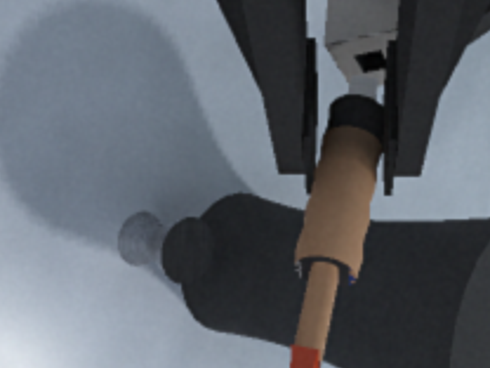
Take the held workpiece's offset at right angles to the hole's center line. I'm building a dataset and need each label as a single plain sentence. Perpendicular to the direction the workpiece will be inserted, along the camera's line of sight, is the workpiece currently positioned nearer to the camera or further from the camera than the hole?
It is positioned further from the camera.

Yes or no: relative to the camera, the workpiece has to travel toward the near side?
Yes

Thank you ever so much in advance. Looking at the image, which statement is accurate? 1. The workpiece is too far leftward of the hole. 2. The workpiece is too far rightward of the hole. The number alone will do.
1

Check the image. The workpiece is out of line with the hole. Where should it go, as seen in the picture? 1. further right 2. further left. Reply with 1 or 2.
1

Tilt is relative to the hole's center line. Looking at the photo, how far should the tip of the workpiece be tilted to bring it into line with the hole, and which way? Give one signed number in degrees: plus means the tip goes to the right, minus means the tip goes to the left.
-7°

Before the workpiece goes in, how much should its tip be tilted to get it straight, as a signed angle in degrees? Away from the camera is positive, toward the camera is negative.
-2°
